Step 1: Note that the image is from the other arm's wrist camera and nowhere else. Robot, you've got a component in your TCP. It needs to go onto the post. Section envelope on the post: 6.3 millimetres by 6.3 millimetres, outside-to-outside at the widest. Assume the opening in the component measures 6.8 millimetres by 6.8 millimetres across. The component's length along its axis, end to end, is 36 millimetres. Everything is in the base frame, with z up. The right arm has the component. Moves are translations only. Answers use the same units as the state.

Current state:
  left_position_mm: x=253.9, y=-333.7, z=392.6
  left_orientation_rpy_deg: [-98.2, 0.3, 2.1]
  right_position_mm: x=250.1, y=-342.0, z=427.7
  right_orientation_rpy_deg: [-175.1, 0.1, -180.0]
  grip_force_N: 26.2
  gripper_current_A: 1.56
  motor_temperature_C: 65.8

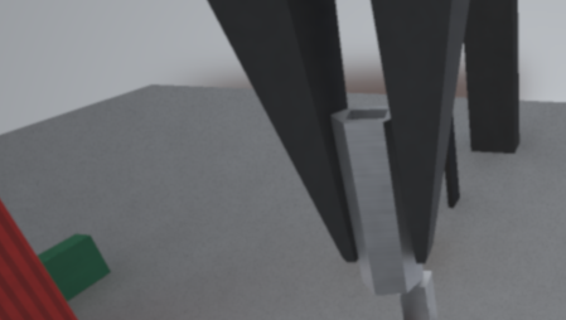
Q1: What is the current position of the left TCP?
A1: x=253.9, y=-333.7, z=392.6
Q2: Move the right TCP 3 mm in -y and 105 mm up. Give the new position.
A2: x=250.1, y=-345.0, z=532.7
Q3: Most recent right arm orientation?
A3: [-175.1, 0.1, -180.0]
